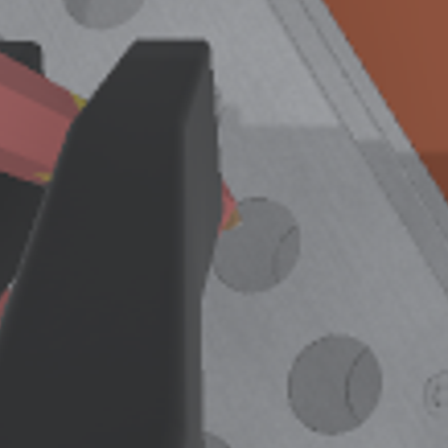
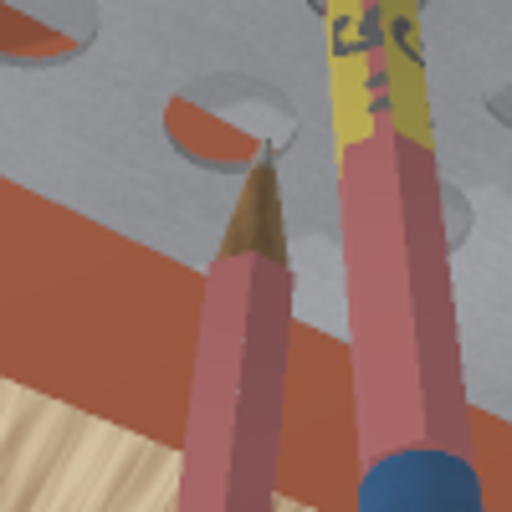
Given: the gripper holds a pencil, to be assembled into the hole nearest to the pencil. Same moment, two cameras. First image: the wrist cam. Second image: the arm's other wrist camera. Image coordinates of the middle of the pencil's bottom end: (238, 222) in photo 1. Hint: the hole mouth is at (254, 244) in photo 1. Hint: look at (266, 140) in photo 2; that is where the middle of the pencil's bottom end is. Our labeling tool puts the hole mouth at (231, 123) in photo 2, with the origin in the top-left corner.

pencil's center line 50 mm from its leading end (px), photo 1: (111, 164)
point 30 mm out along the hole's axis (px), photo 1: (157, 218)
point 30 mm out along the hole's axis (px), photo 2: (238, 370)
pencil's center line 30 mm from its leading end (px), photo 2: (237, 397)
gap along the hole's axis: 0.2 mm
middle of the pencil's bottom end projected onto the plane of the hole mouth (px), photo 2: (266, 139)
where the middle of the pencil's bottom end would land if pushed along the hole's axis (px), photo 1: (239, 222)
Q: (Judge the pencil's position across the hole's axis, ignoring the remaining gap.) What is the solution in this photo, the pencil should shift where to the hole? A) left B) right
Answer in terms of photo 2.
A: A
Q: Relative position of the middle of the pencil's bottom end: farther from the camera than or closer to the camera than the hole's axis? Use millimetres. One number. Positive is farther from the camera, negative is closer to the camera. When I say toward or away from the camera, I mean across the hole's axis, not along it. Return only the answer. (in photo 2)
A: 1.7
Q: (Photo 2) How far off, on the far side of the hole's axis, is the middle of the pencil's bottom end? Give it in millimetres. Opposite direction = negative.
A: 1.7
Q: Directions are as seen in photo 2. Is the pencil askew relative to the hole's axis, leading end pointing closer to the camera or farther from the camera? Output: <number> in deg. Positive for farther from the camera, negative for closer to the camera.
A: -2.1
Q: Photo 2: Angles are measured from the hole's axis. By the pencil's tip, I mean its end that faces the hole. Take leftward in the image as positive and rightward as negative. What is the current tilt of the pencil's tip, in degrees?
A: -5.5°
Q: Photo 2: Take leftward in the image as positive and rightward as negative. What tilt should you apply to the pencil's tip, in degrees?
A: 5.5°
